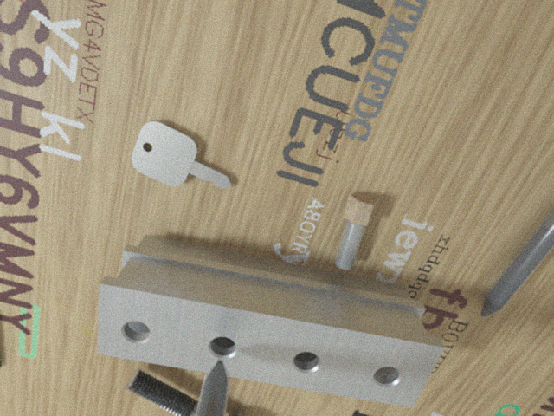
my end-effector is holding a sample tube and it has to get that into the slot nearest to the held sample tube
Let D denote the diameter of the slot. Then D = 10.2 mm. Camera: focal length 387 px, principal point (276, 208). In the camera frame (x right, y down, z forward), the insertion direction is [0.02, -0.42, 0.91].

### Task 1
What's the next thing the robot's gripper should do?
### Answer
It's lined up and straight, so slide it straight in.

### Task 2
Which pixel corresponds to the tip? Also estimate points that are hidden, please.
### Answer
(220, 360)

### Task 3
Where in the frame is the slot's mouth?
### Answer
(222, 347)

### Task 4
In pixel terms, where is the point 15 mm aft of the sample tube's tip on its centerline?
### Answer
(214, 394)

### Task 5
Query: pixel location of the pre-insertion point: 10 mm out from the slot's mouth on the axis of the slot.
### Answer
(219, 367)

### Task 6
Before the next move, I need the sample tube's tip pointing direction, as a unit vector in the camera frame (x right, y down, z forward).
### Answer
[0.01, -0.43, 0.90]

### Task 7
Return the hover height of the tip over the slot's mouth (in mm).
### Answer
6.6 mm

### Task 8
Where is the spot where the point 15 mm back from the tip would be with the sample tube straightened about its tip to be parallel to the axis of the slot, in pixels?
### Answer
(214, 394)
